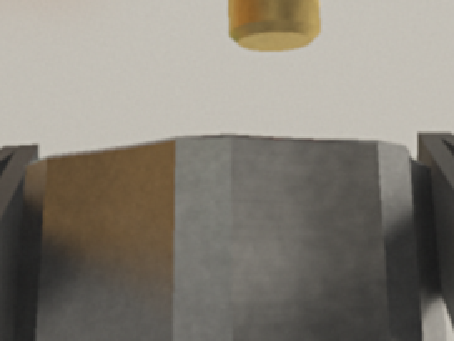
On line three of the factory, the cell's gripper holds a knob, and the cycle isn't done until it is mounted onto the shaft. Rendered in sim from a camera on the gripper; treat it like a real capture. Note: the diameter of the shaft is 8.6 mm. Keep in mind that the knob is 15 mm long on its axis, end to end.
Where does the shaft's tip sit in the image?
(275, 42)
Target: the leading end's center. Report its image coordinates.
(229, 171)
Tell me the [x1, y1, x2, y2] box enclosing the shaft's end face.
[238, 32, 311, 51]
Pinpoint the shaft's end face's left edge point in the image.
(237, 43)
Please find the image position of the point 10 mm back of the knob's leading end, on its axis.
(230, 296)
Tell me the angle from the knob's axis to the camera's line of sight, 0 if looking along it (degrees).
82°
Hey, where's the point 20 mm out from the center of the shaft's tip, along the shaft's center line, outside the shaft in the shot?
(282, 276)
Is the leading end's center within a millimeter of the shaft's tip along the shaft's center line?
no
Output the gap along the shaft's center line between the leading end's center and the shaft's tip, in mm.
11.4 mm
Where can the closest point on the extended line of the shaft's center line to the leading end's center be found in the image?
(278, 170)
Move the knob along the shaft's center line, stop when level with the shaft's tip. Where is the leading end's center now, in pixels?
(227, 41)
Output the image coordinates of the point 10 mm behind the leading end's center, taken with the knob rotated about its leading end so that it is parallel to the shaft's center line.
(230, 296)
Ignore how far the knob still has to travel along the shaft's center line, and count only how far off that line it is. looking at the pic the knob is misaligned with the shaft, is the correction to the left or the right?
to the right
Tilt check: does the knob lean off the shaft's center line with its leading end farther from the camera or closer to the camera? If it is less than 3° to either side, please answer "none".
none
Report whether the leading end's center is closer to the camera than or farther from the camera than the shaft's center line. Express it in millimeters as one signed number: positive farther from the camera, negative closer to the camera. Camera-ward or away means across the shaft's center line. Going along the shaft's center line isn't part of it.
-0.8
